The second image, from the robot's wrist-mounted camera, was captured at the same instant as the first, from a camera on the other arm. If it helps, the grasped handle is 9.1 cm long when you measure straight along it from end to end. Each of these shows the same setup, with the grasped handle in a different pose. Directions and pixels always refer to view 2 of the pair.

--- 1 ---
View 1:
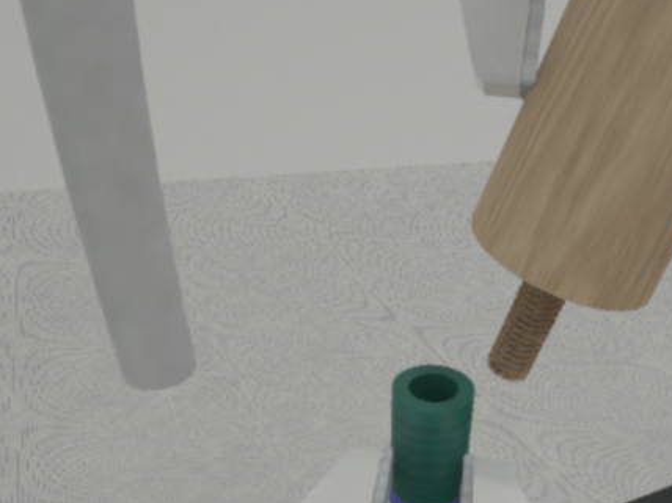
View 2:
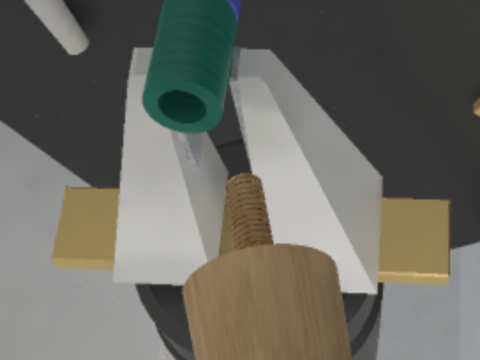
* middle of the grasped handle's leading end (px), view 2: (243, 183)
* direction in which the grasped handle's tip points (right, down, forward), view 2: [-0.18, -0.90, 0.39]

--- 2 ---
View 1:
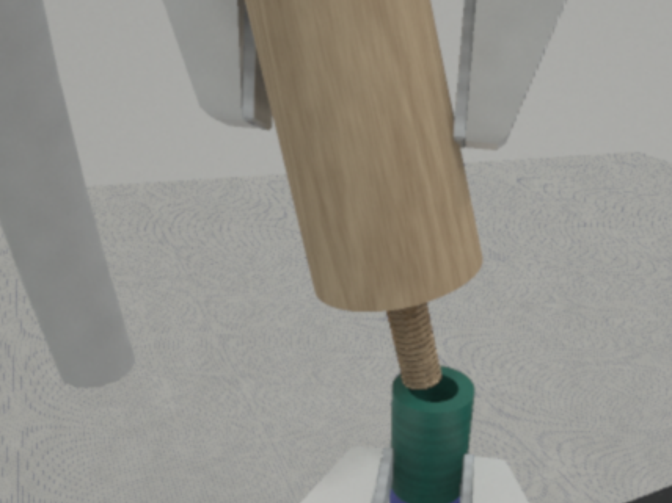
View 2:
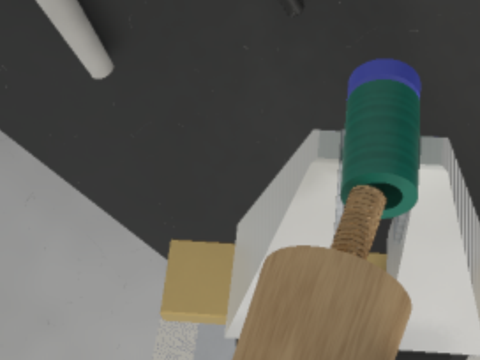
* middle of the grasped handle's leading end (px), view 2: (368, 196)
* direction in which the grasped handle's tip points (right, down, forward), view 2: [0.30, -0.86, 0.42]

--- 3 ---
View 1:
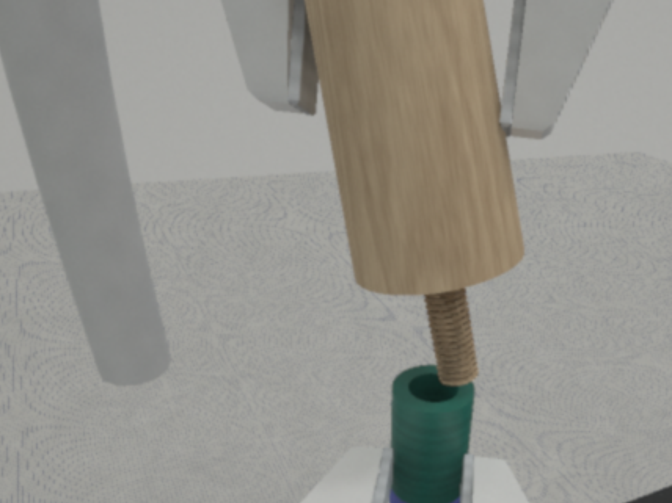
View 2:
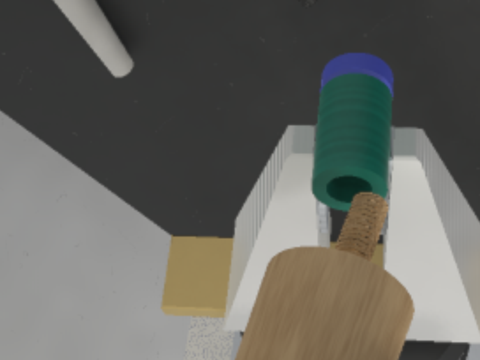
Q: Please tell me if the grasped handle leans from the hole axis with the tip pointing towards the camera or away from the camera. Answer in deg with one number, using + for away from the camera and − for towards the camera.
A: 4
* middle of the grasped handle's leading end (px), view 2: (371, 203)
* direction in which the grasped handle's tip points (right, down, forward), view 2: [0.31, -0.83, 0.46]

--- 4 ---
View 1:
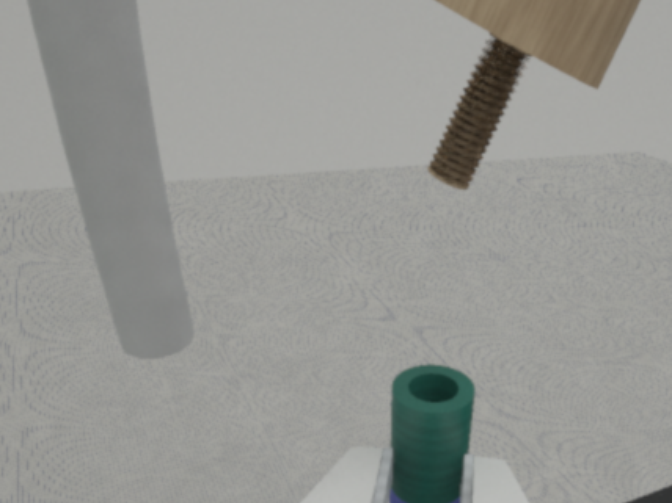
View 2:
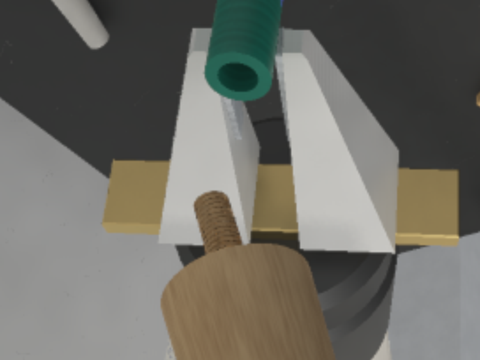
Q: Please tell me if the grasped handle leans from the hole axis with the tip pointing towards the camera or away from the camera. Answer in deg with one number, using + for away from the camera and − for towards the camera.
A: 10
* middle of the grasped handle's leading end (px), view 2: (211, 202)
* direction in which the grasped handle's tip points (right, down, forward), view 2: [-0.28, -0.83, 0.48]
